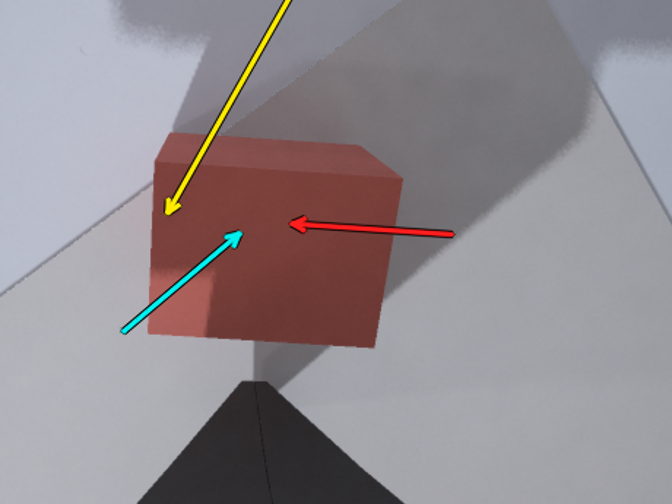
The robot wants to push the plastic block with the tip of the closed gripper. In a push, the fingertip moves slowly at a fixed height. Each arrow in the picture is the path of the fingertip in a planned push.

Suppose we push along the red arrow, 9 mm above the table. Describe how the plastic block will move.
It slides along with almost no turn.
